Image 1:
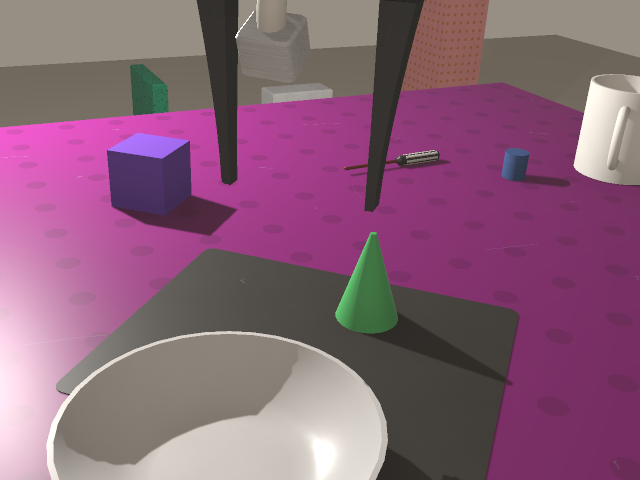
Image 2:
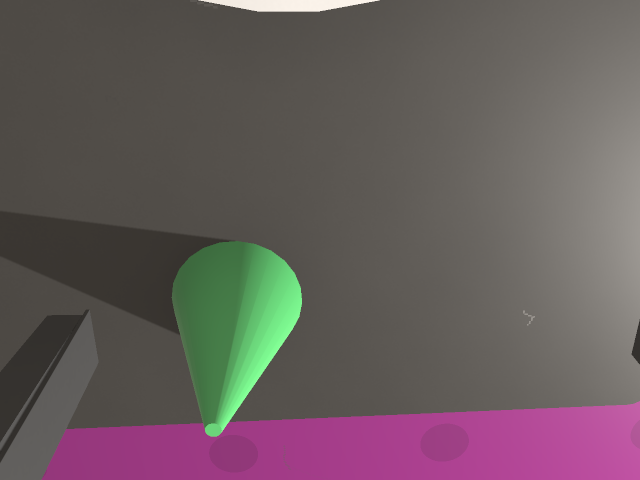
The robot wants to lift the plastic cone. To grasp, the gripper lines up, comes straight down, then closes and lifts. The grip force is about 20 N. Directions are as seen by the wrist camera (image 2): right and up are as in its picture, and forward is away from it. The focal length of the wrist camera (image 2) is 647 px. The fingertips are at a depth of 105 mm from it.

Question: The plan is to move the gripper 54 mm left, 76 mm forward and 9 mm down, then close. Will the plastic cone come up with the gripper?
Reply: No

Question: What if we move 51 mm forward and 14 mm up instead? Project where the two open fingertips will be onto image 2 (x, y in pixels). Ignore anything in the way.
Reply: (169, 247) and (533, 243)

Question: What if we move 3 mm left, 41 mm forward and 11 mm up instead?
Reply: (145, 258) and (536, 254)

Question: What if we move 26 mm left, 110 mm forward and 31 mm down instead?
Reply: (133, 380) and (398, 375)
